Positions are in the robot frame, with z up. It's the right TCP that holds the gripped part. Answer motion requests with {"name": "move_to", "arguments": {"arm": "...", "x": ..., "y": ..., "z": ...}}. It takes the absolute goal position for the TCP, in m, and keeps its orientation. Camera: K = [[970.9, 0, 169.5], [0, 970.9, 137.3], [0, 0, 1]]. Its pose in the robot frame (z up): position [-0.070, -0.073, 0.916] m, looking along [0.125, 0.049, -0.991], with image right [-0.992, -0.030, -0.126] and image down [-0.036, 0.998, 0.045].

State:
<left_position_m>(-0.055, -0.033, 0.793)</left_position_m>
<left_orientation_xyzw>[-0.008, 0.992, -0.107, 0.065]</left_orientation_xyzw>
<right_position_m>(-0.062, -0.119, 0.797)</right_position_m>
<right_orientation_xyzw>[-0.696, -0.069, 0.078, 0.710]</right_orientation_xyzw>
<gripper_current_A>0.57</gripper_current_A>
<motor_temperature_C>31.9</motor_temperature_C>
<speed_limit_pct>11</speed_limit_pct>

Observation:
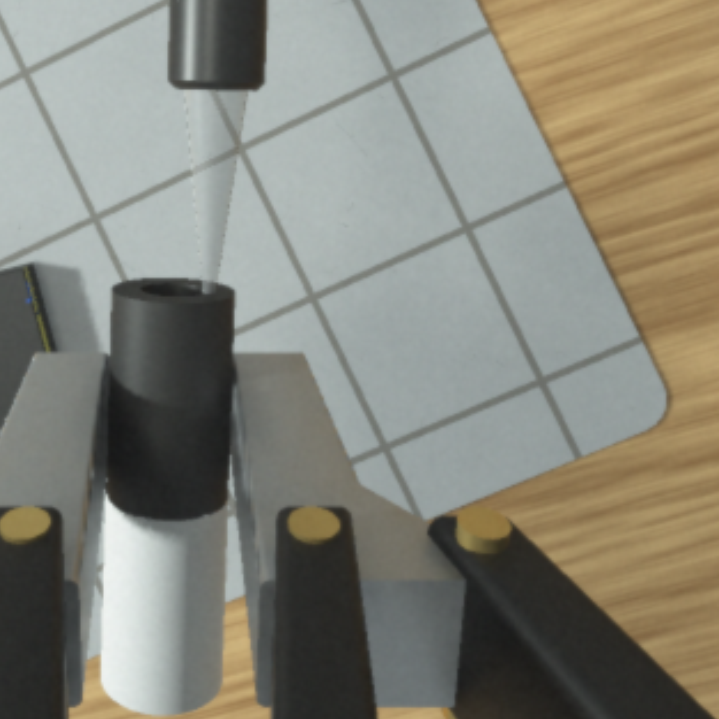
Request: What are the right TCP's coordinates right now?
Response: (-0.062, -0.119, 0.797)
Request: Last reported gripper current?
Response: 0.57 A
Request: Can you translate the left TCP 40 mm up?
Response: {"name": "move_to", "arguments": {"arm": "left", "x": -0.055, "y": -0.033, "z": 0.833}}
